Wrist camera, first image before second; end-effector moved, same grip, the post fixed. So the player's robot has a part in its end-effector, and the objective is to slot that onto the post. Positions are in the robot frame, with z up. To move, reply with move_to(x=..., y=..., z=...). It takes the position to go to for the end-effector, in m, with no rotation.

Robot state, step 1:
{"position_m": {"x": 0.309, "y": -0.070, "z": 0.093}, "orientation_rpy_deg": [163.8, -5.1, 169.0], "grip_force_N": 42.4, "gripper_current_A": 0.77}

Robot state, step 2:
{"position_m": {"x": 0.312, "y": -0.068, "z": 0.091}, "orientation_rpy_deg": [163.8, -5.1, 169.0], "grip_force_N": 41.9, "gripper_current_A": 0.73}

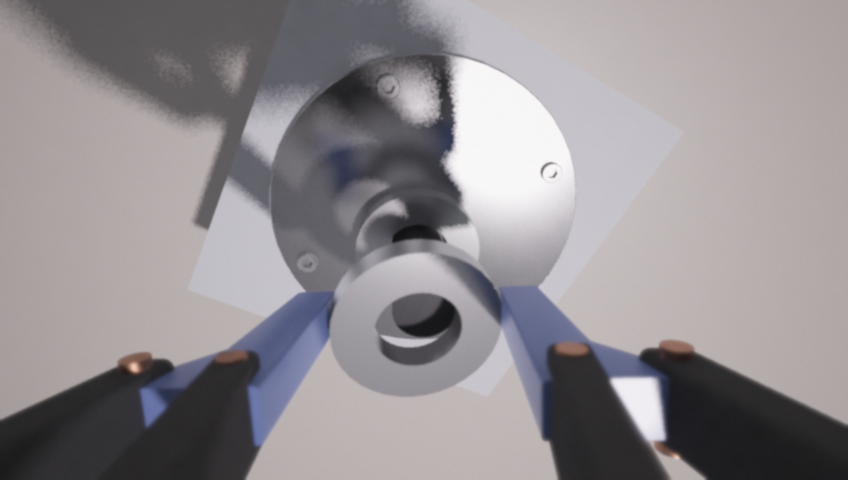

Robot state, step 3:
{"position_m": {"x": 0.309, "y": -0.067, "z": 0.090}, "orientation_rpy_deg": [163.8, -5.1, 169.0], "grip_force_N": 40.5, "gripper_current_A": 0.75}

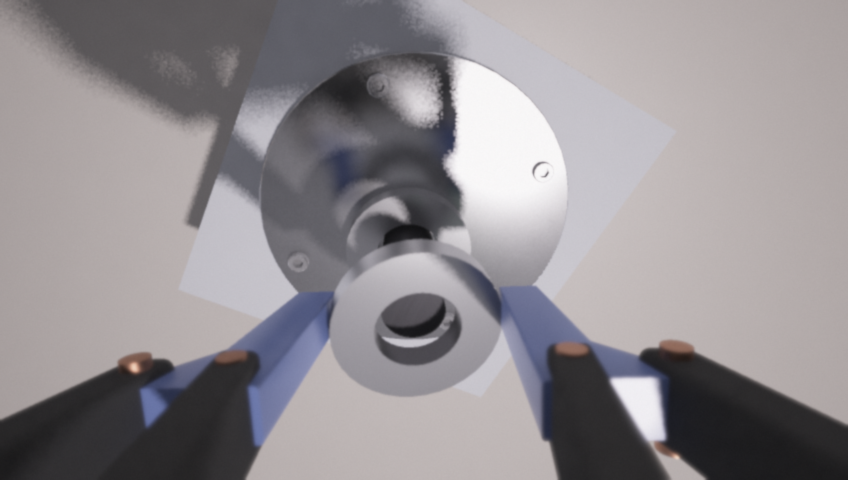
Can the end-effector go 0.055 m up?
move_to(x=0.309, y=-0.067, z=0.145)
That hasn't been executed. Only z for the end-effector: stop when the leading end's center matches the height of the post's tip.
move_to(x=0.309, y=-0.067, z=0.084)
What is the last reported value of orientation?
[163.8, -5.1, 169.0]
